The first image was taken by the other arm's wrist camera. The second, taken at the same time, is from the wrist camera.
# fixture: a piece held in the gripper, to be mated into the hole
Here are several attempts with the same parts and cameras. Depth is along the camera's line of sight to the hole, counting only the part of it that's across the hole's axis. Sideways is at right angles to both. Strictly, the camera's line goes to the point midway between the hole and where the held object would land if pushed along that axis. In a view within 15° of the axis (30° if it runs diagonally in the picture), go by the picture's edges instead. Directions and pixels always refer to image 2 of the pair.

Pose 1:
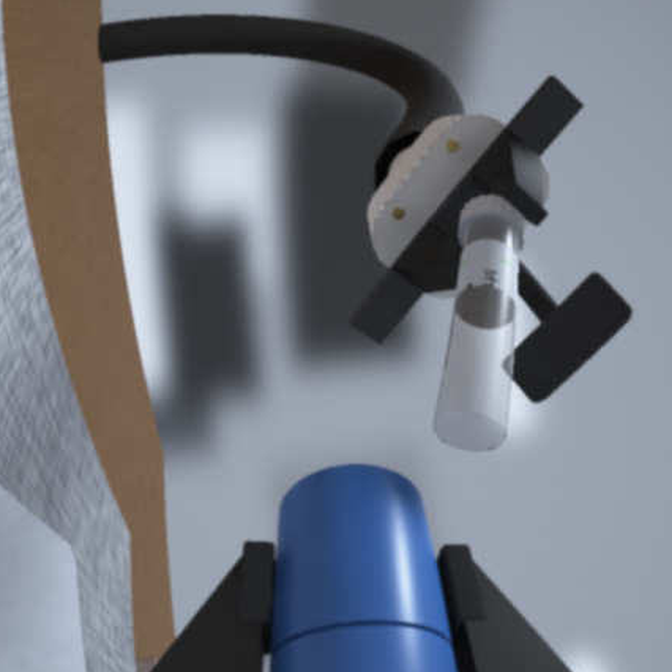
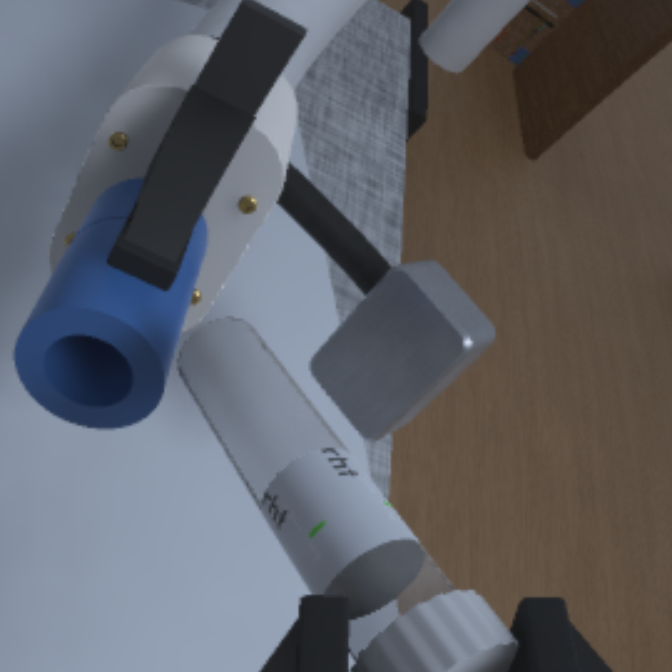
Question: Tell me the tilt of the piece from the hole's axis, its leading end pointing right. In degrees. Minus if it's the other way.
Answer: -27
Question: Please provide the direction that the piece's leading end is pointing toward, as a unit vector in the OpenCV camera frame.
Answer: [-0.50, -0.62, 0.61]
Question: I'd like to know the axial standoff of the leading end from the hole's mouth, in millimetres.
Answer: 6

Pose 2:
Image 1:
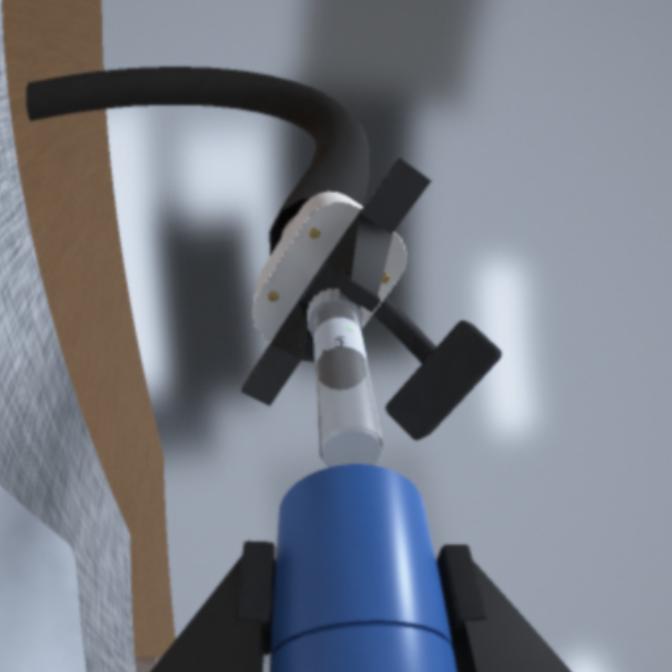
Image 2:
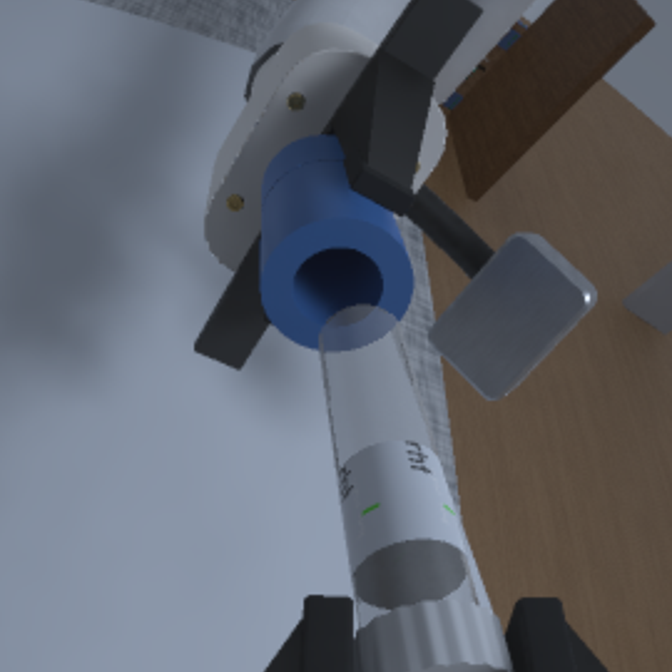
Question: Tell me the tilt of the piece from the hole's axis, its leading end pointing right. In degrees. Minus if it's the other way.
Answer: -1
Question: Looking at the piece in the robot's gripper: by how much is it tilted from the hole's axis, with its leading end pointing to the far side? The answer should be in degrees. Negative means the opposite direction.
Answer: -2
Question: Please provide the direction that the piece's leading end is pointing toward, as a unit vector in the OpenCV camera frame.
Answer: [-0.12, -0.68, 0.72]
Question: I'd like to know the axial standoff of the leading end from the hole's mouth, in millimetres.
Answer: 18

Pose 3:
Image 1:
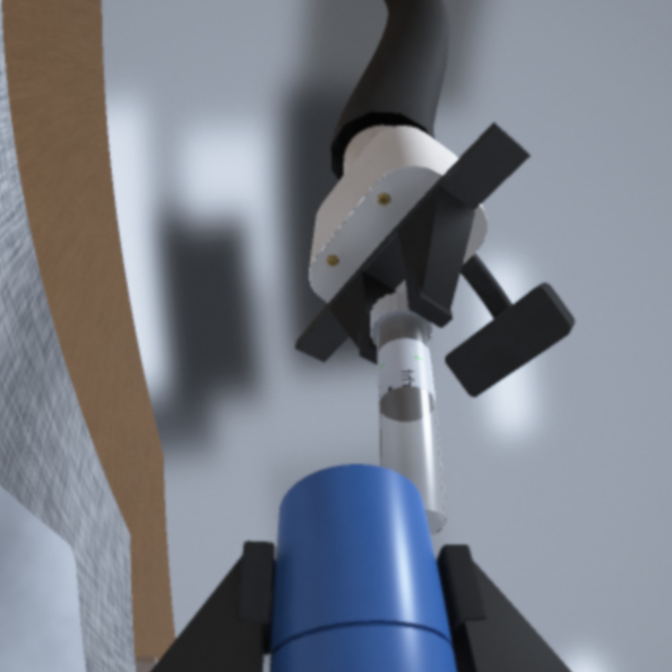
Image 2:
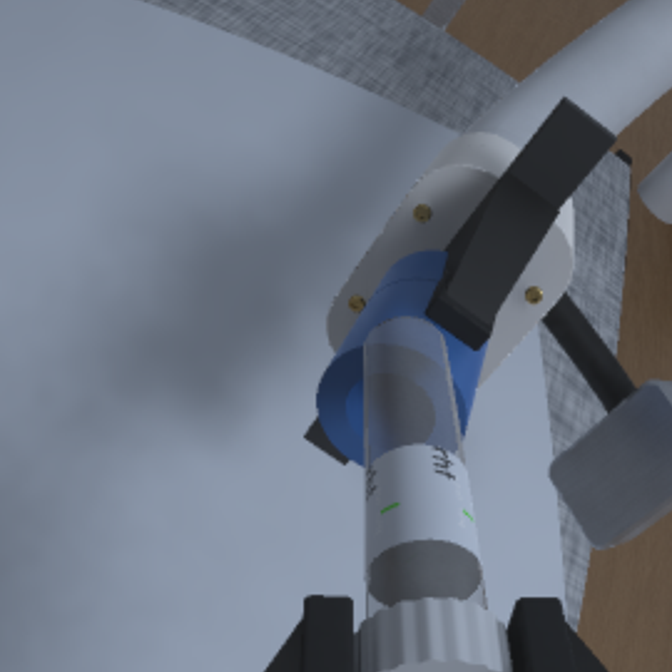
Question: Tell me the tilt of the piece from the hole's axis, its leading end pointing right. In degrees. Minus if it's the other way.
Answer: -16
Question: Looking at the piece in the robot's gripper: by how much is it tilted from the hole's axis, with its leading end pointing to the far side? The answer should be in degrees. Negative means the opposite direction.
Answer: -1
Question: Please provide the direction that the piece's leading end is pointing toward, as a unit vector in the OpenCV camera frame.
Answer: [0.00, -0.65, 0.76]
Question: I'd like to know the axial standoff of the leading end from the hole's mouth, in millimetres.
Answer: 2

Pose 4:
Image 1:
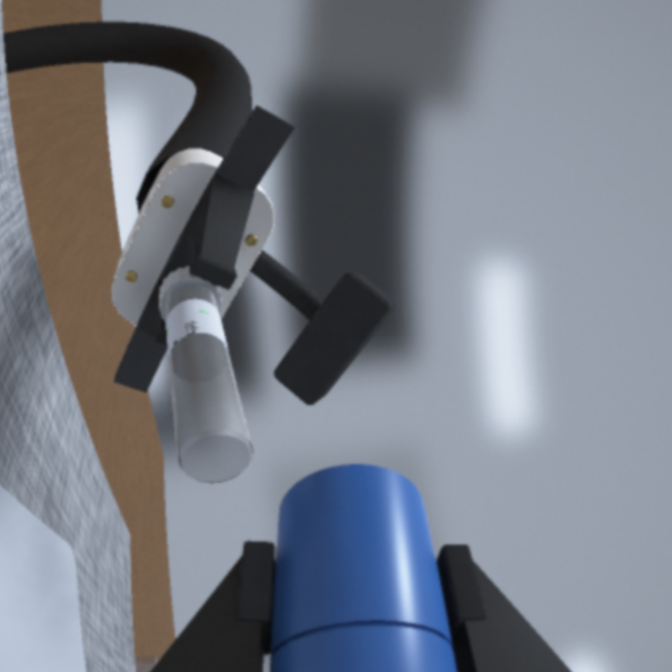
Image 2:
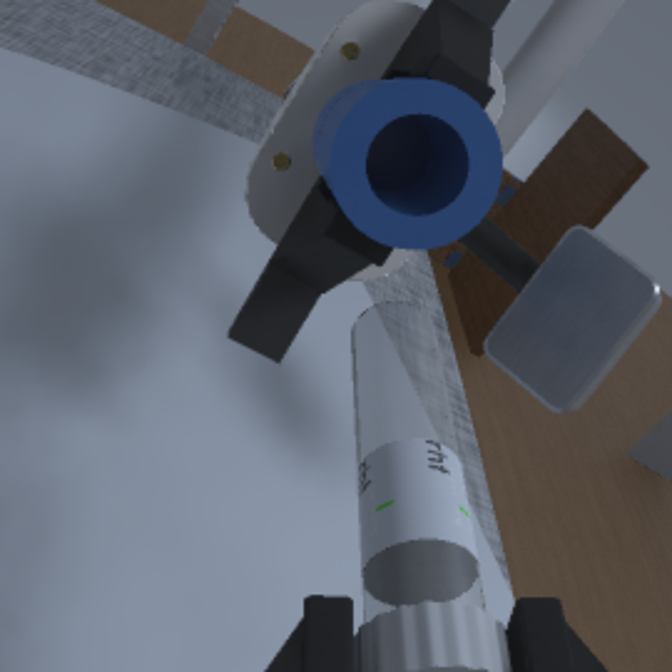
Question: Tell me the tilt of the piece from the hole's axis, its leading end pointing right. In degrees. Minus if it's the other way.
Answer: 4
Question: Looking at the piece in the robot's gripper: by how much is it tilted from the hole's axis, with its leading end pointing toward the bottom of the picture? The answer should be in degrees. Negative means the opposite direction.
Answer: -17
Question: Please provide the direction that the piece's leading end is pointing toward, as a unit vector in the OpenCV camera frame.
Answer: [-0.04, -0.69, 0.72]
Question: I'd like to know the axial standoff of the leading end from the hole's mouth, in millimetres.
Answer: 3

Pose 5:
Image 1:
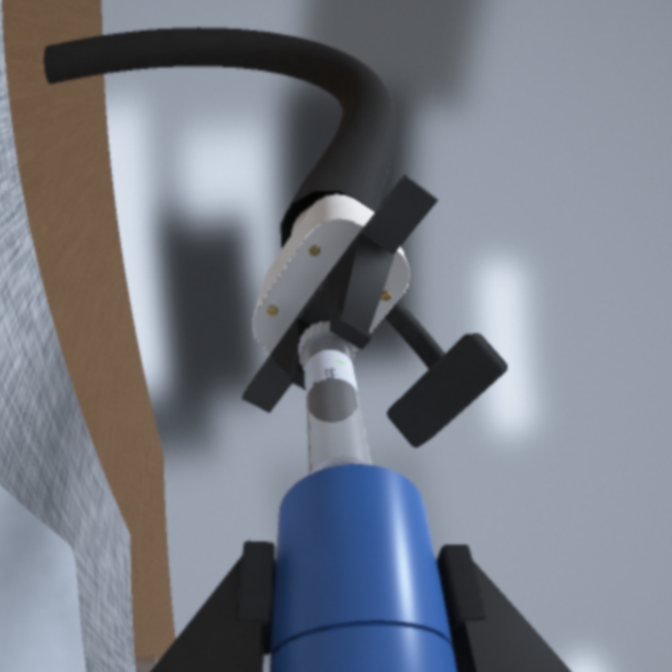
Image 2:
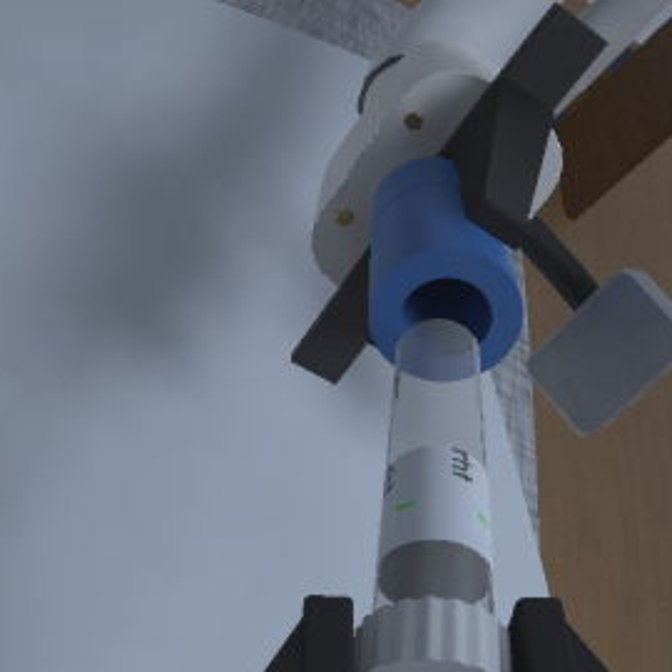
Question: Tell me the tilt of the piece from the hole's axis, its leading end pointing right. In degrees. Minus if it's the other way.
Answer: 3
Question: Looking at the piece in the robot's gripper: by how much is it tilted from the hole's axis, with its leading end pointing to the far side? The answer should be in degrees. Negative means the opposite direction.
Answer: 1
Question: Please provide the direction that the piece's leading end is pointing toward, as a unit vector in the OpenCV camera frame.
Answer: [0.09, -0.64, 0.76]
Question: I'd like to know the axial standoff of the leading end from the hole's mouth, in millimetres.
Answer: 12

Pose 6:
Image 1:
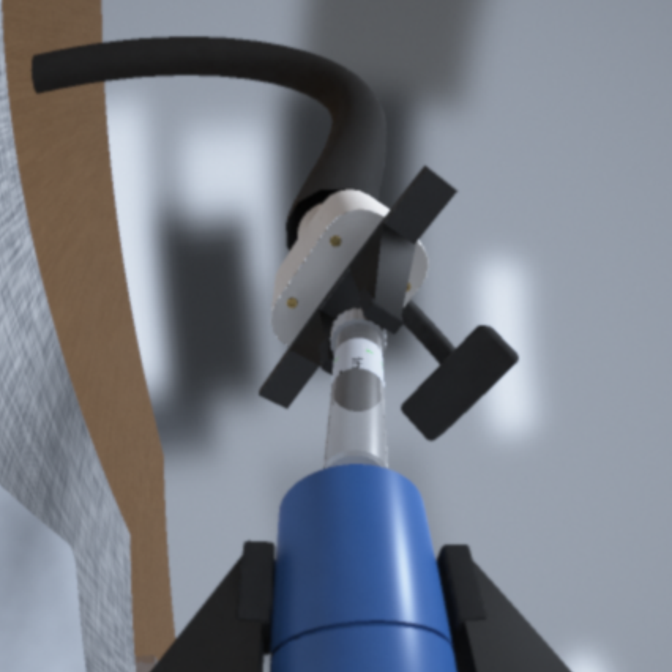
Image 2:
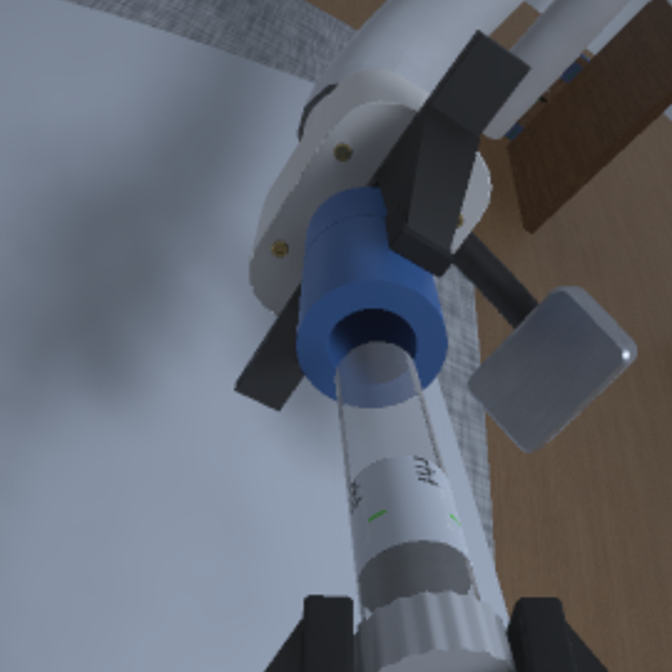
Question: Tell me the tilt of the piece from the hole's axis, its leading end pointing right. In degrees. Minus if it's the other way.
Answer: -3
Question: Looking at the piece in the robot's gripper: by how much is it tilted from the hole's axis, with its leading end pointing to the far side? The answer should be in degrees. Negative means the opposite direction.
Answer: 3
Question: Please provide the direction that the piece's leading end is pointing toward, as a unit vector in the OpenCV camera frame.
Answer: [-0.08, -0.58, 0.81]
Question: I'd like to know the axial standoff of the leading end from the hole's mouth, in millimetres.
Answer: 14
